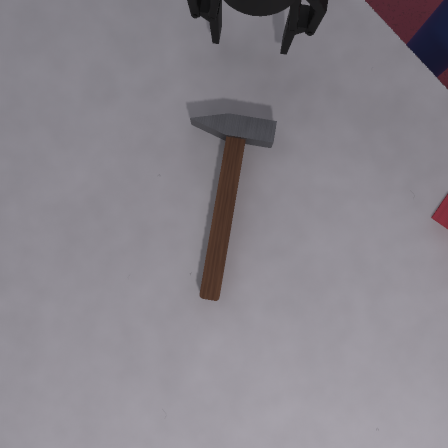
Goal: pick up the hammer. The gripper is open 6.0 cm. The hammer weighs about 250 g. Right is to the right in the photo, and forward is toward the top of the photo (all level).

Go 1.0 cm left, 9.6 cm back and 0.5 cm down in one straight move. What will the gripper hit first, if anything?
The hammer
